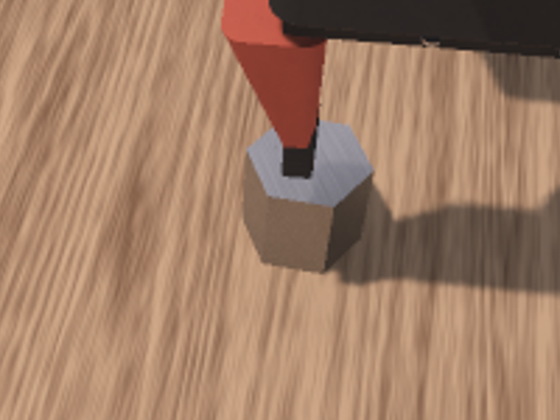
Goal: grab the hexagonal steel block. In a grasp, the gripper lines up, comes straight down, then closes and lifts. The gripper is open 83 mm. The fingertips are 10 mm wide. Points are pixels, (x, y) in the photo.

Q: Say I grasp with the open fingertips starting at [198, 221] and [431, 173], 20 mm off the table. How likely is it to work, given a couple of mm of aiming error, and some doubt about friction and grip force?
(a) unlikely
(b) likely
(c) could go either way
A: b
